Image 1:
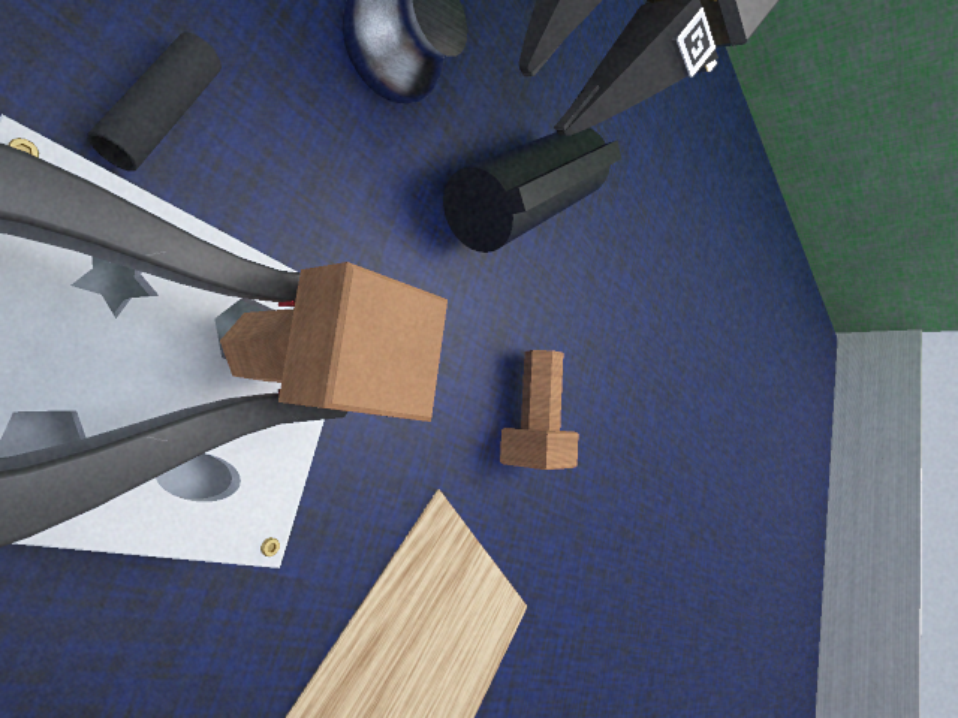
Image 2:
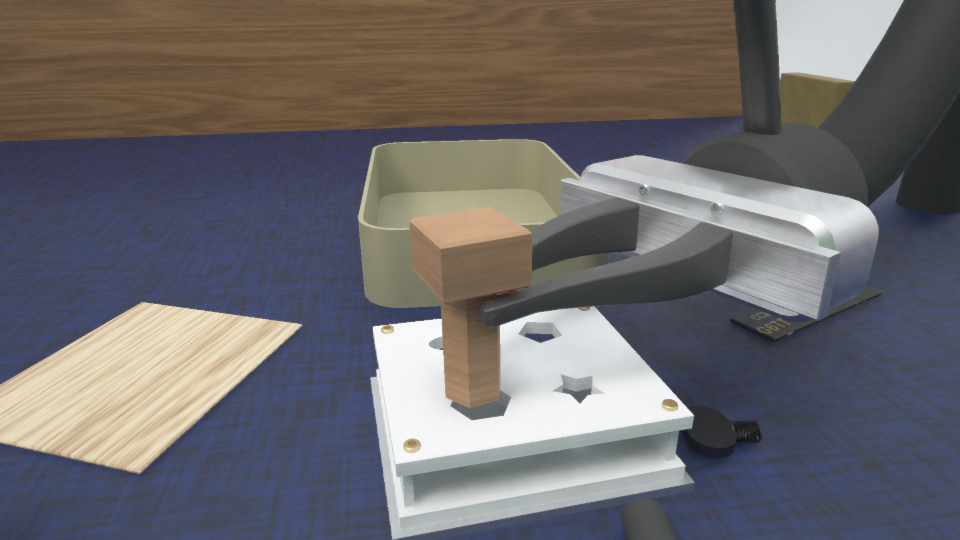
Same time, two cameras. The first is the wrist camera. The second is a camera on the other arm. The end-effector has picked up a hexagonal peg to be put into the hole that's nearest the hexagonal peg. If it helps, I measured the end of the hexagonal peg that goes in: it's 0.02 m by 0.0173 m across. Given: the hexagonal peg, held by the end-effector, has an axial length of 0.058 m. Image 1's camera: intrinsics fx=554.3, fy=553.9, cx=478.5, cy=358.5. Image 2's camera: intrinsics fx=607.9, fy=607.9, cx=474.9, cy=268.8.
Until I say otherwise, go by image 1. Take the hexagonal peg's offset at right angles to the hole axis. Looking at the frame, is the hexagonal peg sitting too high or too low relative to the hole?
Too low
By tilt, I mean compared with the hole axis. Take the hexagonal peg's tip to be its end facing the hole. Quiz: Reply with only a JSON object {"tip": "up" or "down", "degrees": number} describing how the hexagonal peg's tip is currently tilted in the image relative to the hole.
{"tip": "up", "degrees": 2}
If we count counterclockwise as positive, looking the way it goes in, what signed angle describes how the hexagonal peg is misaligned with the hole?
10°
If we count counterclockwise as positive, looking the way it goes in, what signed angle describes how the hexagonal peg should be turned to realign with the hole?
-10°
